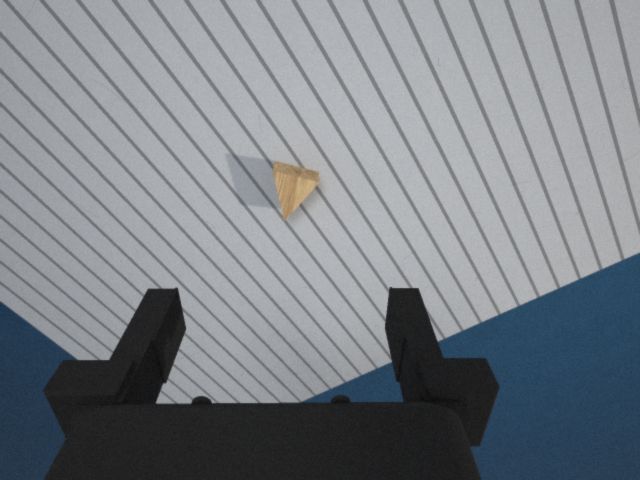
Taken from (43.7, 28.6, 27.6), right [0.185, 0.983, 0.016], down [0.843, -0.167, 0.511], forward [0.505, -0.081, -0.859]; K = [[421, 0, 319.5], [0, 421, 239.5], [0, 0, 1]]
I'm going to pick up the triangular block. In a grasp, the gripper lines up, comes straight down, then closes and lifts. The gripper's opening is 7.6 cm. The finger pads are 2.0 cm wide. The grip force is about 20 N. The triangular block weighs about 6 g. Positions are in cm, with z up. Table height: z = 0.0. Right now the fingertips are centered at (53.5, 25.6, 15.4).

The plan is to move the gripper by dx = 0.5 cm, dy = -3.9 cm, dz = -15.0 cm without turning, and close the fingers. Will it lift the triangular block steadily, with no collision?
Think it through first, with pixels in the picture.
Open fingertips: (187, 180) and (298, 181)
Their height above the table: 0.4 cm
Way in: a finger hits the triangular block at (297, 202).
Answer: No

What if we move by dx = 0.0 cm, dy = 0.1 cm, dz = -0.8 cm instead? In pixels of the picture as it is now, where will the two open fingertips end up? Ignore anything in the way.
(190, 294) and (385, 293)
